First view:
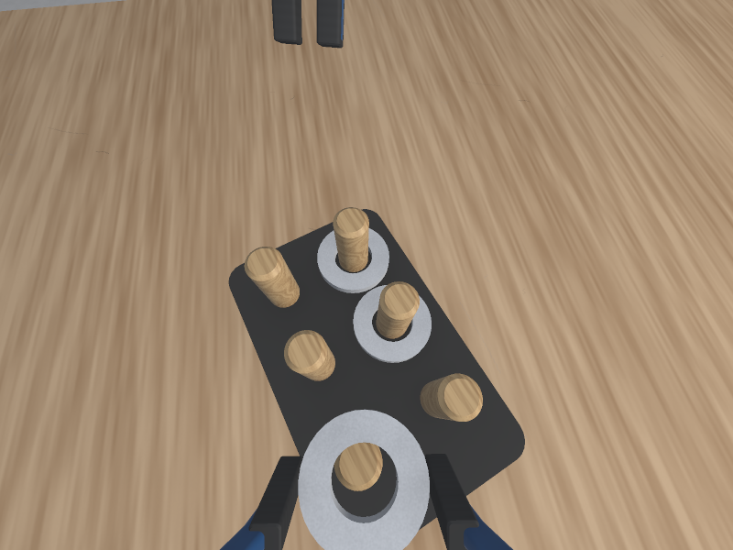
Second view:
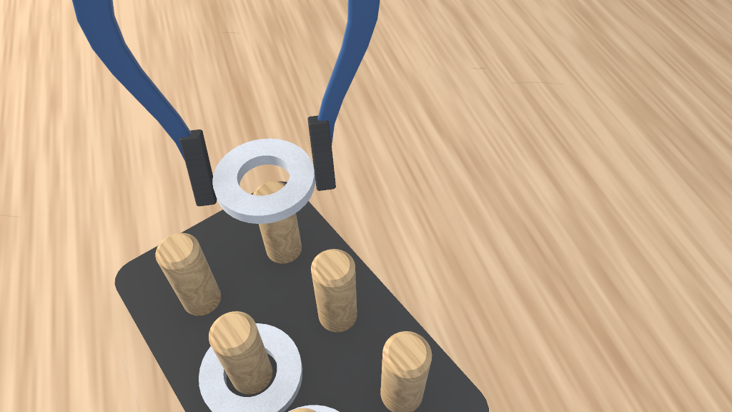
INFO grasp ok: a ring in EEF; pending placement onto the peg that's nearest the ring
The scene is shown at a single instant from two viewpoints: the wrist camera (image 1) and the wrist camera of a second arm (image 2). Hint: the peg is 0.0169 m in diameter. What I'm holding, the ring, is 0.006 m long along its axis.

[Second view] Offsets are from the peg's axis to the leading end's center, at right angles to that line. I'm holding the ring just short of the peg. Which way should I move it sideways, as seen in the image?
Right.

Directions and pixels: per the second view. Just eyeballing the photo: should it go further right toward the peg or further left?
It should go further right.

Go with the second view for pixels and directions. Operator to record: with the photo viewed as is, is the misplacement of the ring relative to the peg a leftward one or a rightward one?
Leftward

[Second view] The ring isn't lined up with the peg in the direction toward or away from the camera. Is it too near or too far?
Too far

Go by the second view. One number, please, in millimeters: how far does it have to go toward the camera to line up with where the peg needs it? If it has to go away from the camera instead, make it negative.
+3.9 mm
